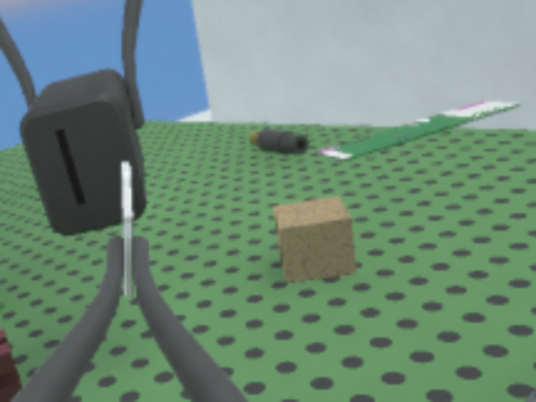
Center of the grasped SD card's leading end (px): (126, 200)
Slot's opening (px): (70, 168)
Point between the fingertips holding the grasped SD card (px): (127, 241)
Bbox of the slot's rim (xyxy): [54, 128, 86, 205]
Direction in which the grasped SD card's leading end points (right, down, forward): [-0.02, -0.54, 0.84]
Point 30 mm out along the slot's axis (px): (60, 201)
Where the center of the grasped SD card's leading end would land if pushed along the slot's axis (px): (126, 185)
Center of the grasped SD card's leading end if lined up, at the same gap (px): (66, 182)
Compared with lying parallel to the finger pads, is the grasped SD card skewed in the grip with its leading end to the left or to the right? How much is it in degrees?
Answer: Left, 1°
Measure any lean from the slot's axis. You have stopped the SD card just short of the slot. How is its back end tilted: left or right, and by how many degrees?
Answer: Right, 3°
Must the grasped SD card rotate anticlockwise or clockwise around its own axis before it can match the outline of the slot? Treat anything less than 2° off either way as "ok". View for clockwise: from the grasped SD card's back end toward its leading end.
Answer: Anticlockwise
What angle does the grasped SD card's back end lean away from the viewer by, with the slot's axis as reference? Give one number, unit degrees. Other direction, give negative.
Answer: 7
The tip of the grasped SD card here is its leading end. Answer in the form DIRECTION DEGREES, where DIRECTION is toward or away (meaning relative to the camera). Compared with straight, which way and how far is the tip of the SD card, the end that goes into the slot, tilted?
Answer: toward 7
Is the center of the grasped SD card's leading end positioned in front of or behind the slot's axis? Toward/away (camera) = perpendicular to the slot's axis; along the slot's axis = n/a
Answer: Behind
